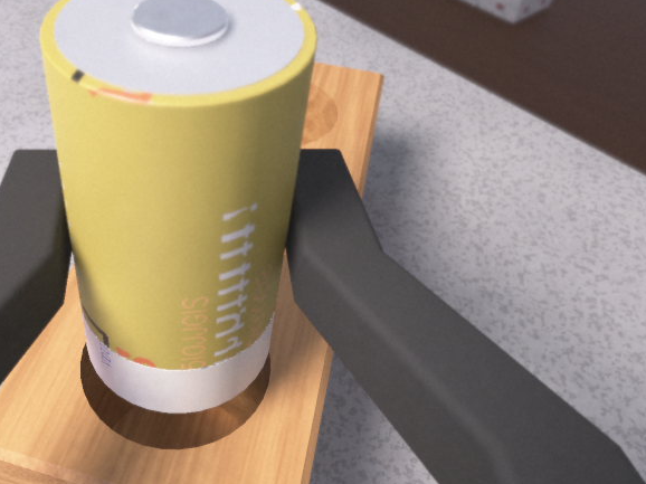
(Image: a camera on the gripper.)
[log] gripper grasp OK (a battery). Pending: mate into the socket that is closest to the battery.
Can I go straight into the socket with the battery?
Yes. It's lined up and straight, so slide it straight in.
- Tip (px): [179, 331]
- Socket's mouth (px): [176, 359]
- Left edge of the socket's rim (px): [80, 361]
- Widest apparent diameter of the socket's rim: 190 px
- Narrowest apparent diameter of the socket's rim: 162 px
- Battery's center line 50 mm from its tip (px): [179, 100]
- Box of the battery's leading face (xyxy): [86, 263, 269, 414]
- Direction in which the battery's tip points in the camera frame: [-0.03, 0.74, 0.68]
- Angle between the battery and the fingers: 90 degrees
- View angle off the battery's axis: 36 degrees
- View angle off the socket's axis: 34 degrees
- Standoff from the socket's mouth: 0.90 cm
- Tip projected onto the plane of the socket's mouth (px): [179, 359]
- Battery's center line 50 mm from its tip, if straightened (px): [178, 100]
